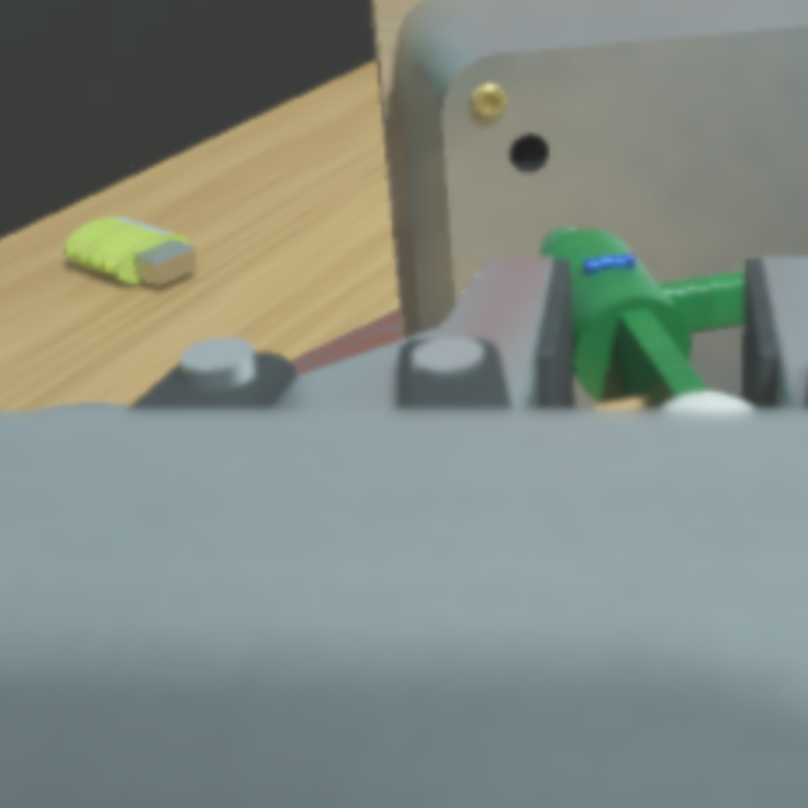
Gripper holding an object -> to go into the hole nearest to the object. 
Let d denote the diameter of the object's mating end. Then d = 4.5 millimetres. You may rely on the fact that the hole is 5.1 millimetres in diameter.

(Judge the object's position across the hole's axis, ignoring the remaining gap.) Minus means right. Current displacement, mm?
3.8 mm
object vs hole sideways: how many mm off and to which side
3.8 mm, left
